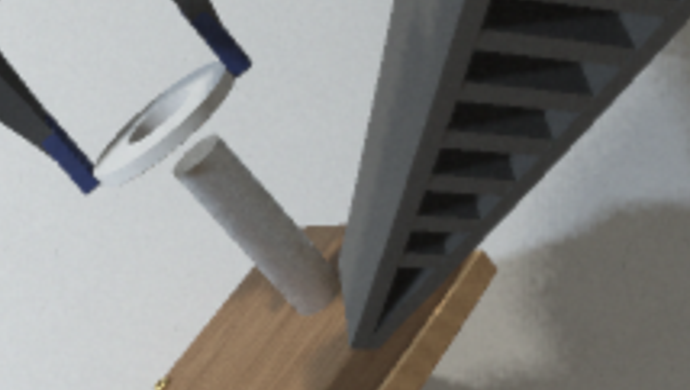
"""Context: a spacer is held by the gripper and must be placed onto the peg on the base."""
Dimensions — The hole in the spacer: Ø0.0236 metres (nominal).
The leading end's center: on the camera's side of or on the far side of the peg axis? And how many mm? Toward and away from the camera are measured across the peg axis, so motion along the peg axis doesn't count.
Can't tell exactly from this view: somewhere between 11.0 mm to the camera's side and 4.0 mm to the far side. I'd look again from closer, or from another side.
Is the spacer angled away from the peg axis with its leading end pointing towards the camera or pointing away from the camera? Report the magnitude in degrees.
1° towards
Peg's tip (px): (195, 154)
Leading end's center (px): (168, 129)
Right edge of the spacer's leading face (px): (233, 73)
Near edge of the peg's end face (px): (201, 160)
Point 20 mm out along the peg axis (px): (151, 105)
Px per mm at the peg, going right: 3.3
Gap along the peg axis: 11.3 mm
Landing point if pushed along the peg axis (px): (193, 156)
